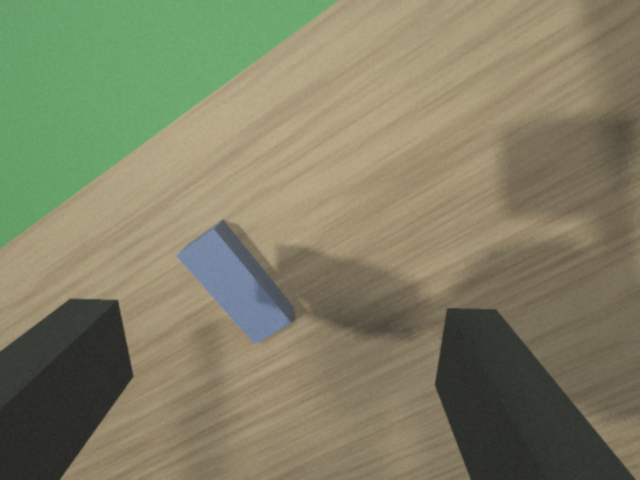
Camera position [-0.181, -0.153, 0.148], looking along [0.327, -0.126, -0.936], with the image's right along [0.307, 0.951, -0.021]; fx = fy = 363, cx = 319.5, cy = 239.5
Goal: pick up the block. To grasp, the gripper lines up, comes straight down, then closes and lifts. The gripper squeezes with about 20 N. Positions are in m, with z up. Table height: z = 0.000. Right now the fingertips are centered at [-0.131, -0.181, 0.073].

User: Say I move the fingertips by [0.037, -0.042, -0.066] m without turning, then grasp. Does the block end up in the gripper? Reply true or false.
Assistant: false

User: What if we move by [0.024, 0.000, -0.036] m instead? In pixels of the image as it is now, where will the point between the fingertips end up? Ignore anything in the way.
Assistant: [317, 335]

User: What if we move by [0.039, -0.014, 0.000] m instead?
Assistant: [281, 463]

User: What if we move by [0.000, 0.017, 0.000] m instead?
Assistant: [348, 326]

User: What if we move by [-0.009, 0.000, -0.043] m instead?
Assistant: [288, 246]

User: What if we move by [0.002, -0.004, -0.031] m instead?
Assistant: [283, 292]

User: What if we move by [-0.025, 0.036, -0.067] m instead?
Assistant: [367, 161]

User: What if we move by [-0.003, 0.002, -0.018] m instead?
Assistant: [294, 295]
